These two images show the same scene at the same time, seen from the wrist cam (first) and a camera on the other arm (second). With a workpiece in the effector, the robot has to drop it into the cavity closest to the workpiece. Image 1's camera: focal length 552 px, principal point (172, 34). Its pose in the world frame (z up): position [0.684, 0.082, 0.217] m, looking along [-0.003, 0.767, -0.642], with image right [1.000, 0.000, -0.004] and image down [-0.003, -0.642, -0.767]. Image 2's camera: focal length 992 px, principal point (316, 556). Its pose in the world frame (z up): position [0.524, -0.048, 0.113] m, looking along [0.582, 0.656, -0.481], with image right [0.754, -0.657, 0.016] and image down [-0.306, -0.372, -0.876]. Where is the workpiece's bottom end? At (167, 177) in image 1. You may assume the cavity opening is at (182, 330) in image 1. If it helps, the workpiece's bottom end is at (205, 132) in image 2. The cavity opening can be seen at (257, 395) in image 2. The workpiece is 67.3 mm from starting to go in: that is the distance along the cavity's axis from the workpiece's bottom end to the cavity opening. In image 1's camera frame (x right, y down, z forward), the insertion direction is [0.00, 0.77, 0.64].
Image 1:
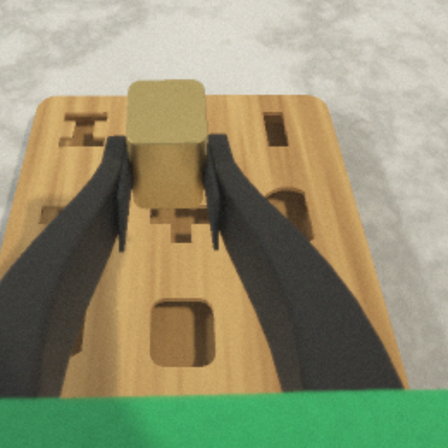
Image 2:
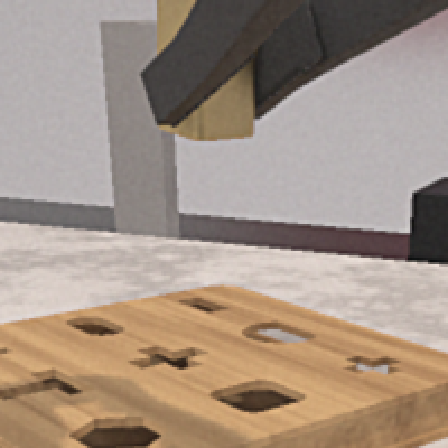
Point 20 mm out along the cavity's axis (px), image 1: (182, 304)
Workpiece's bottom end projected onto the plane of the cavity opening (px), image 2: (214, 385)
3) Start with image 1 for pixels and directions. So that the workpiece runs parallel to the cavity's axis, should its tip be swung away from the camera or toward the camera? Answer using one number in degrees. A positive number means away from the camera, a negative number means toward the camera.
-6
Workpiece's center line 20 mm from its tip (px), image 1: (167, 137)
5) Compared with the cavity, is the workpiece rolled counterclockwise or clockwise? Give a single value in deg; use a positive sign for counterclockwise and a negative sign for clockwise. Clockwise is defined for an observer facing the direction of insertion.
1
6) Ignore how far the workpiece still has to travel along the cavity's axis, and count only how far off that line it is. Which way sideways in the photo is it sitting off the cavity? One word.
left
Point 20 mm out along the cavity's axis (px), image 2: (256, 325)
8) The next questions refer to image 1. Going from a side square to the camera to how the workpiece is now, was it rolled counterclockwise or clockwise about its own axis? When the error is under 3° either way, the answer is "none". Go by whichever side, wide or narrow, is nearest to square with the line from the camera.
none
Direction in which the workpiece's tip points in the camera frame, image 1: [0.00, 0.70, 0.72]
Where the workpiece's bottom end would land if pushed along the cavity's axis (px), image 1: (169, 288)
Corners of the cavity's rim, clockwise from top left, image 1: (151, 298), (213, 298), (216, 366), (149, 366)
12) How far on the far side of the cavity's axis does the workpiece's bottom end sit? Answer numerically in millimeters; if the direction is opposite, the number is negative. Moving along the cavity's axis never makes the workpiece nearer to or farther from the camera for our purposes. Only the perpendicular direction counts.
14.4
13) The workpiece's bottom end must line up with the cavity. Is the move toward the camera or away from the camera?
Toward
